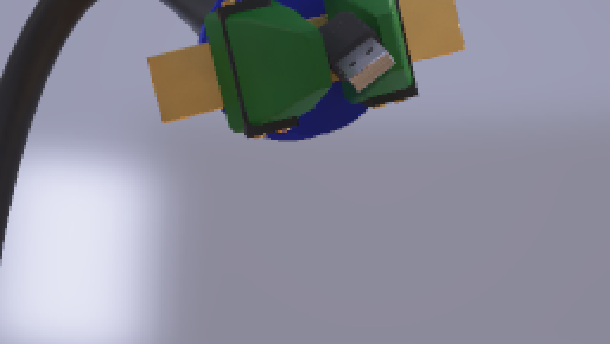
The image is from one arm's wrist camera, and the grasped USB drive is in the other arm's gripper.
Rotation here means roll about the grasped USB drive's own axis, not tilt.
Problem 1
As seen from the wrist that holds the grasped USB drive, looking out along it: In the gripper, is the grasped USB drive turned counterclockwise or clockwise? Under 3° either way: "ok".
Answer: clockwise

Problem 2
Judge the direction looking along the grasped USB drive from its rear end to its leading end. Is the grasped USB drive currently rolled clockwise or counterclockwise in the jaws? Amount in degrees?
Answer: clockwise, 26°

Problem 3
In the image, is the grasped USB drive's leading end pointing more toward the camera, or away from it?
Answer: toward

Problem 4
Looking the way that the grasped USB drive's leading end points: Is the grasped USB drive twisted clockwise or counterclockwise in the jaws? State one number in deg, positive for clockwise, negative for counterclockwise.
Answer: +26

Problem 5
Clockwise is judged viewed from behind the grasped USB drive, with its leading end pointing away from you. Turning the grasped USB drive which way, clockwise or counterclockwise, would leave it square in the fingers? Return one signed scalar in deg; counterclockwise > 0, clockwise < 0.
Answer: +26
